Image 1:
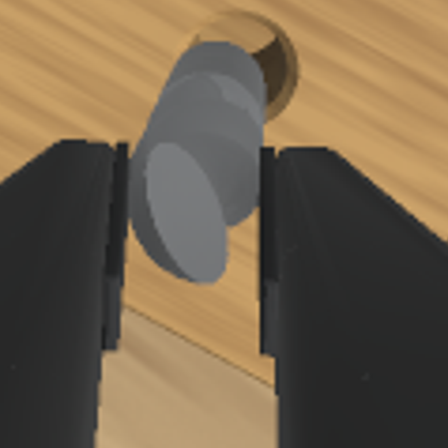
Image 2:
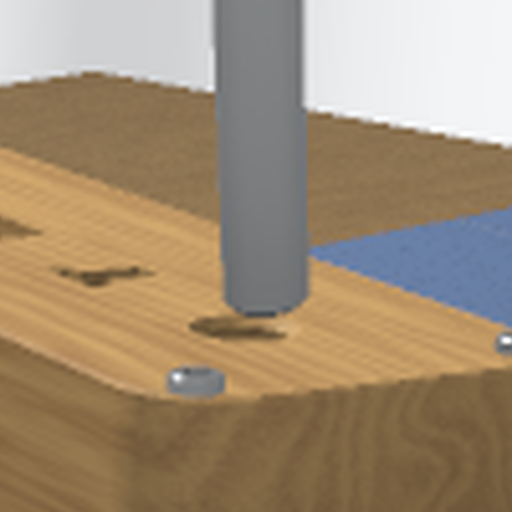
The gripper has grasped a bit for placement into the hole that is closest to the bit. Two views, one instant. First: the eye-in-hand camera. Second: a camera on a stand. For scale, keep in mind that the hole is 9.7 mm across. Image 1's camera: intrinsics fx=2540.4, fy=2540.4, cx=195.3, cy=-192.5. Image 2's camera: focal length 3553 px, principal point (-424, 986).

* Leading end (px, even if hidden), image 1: (216, 88)
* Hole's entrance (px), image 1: (235, 70)
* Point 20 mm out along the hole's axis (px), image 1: (234, 138)
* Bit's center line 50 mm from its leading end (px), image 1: (202, 148)
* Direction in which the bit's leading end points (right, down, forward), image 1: [0.03, 0.02, 1.00]
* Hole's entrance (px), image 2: (245, 328)
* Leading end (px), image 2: (266, 303)
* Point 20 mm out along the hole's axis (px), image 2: (258, 136)
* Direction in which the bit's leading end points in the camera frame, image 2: [0.13, 0.82, 0.55]
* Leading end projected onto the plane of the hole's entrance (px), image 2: (264, 328)
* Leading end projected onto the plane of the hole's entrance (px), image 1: (217, 79)
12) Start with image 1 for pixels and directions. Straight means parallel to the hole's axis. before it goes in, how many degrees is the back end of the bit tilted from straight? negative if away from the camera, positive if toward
+12°
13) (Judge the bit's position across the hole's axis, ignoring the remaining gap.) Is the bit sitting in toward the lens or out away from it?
out
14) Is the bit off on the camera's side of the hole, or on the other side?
the other side
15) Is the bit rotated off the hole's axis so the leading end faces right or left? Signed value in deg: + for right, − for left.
1
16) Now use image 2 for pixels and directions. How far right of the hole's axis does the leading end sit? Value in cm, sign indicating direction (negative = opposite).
0.20
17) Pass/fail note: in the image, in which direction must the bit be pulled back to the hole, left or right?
Left
